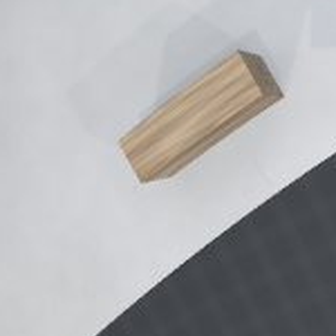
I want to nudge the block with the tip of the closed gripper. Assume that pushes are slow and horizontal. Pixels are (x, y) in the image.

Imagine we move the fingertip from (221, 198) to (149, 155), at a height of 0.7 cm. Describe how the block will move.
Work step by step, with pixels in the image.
In the image, it goes mostly left.
The center of mass is at (200, 117). Projected to the push's height, it's at (207, 117).
The push's line passes below the center of mass.
Pushing left, below the center of mass, turns it clockwise.
Answer: It slides, and turns clockwise by about 30° (seen from above).
